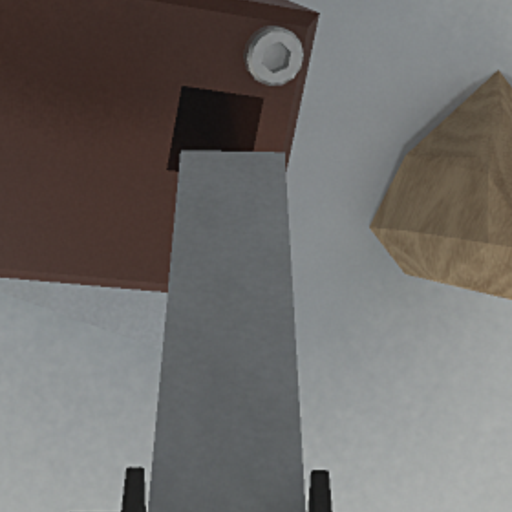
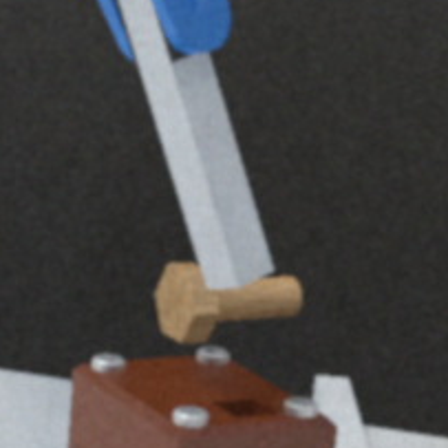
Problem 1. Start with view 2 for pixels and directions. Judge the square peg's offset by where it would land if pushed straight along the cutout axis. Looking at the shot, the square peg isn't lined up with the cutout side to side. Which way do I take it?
Right
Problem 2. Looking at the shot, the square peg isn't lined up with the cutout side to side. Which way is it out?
Left
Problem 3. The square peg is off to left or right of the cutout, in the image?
Left
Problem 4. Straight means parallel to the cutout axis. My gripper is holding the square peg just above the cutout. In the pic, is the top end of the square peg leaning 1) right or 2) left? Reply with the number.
2
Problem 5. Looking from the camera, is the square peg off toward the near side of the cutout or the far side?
Far side
